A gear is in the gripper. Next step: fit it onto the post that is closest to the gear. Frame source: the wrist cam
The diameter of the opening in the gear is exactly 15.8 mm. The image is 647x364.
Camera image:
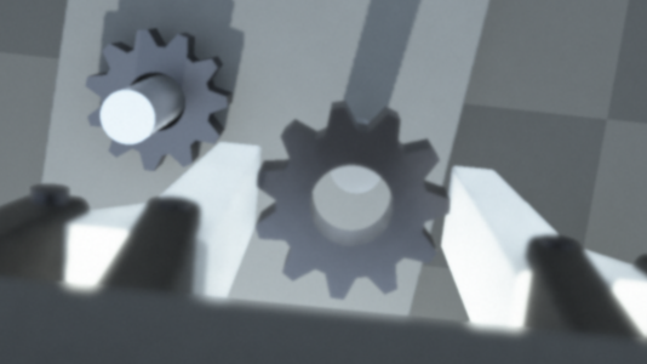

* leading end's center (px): [351, 192]
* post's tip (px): [356, 167]
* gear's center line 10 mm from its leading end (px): [351, 205]
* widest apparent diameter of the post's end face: 53 px
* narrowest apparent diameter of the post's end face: 52 px
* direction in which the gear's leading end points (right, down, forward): [0.01, -0.22, 0.98]
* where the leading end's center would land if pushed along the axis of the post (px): [351, 166]
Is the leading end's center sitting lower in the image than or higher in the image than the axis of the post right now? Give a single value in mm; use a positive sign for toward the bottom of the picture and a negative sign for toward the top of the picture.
0
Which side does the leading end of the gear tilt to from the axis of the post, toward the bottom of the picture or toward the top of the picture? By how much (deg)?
0°
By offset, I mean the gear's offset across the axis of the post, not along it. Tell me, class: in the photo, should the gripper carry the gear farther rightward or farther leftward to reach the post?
It should carry it farther rightward.
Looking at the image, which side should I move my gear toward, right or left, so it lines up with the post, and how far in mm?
Right, 1 mm
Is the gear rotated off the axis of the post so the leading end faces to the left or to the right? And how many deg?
0°
